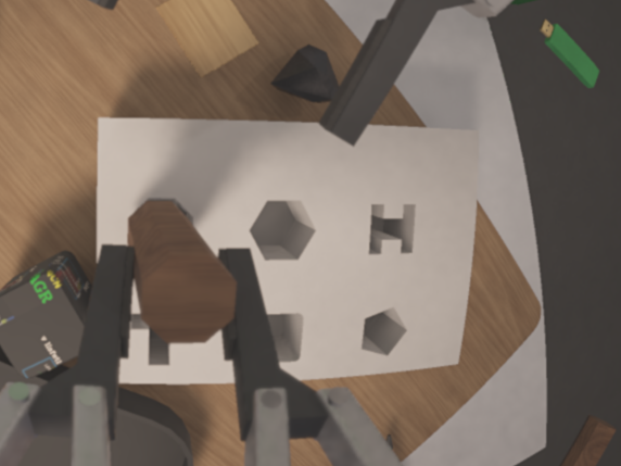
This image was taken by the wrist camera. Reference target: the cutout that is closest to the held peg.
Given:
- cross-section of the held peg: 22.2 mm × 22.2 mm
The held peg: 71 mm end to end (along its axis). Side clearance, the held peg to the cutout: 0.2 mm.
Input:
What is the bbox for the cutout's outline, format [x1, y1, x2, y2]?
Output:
[130, 199, 191, 259]

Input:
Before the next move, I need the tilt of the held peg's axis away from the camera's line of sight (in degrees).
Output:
15

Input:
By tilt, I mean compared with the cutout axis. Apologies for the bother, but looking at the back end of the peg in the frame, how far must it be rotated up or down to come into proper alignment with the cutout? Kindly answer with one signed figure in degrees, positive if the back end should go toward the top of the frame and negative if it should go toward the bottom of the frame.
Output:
+4°

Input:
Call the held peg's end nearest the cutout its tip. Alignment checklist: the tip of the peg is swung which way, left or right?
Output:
left

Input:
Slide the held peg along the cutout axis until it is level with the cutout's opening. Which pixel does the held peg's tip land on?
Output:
[157, 228]

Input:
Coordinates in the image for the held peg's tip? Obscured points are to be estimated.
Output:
[157, 230]

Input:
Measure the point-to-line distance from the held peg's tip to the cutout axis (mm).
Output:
1.3
